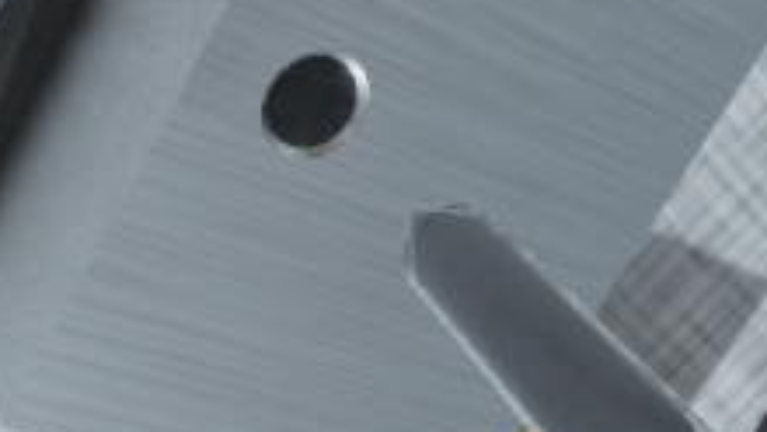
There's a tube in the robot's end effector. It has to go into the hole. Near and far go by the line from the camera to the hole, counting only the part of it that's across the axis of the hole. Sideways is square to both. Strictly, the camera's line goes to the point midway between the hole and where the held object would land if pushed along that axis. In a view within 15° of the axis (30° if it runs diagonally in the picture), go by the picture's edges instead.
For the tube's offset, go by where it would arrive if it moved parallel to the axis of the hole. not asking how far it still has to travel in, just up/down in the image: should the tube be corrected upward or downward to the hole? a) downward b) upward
b

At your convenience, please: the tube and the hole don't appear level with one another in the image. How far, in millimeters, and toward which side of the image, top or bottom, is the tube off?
Toward the bottom, 0.9 mm

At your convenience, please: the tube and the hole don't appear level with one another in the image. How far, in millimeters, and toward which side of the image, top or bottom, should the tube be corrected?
Toward the top, 0.9 mm

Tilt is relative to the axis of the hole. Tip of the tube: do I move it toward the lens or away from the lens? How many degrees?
Toward the lens, 10°
